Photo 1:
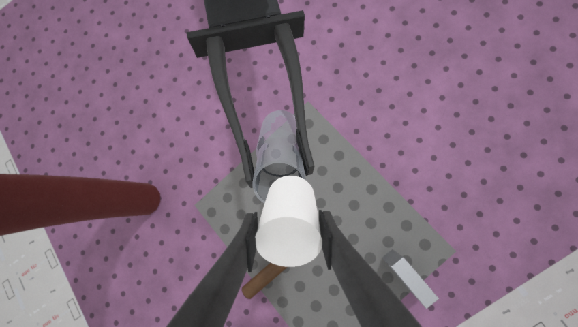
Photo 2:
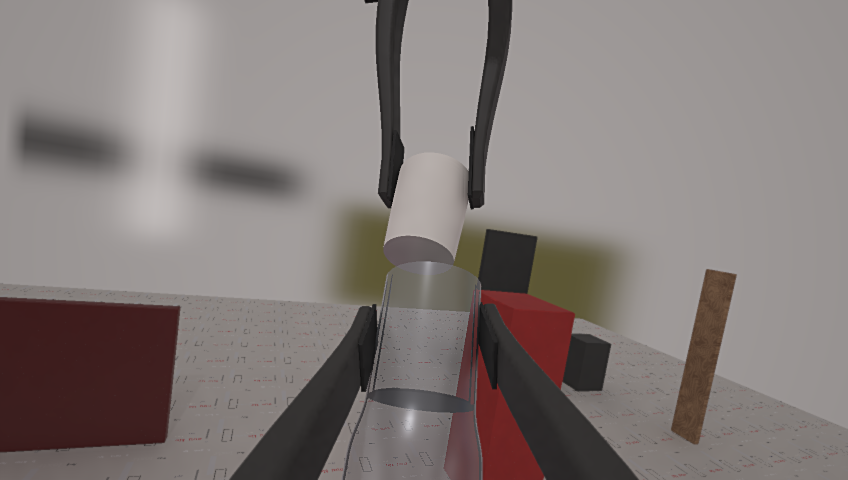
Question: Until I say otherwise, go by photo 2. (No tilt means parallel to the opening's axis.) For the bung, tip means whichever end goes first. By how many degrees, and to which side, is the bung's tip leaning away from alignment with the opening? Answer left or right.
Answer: 4 degrees, left
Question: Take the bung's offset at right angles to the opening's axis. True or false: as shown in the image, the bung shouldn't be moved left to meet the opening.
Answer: True
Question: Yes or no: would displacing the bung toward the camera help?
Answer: Yes
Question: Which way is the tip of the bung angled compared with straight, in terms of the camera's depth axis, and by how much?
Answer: Toward the camera, 3°
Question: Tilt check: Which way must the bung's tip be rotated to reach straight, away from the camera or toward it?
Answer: The tip must be rotated 3° away from the camera.
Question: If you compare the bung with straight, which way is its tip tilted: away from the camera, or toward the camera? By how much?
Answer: Toward the camera, 3 degrees
